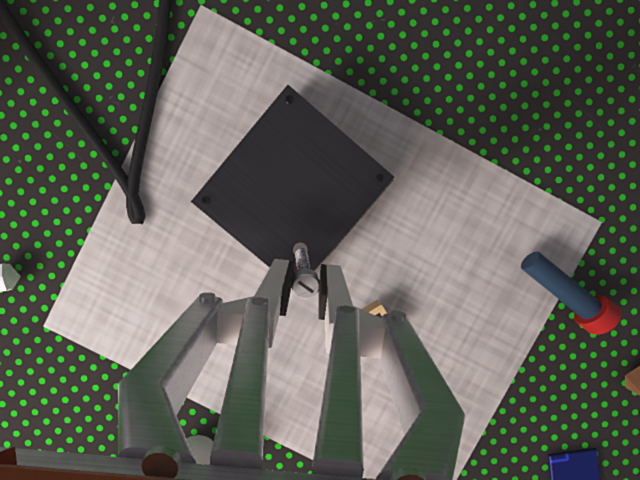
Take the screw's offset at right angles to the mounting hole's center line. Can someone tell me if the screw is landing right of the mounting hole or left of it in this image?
It's landing right of it.

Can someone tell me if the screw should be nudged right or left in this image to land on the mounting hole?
It should be nudged left.

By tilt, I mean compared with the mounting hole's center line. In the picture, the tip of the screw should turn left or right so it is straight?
right

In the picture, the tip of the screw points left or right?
left

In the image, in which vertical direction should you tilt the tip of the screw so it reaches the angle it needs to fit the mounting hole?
Down

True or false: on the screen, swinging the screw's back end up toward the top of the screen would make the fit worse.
False
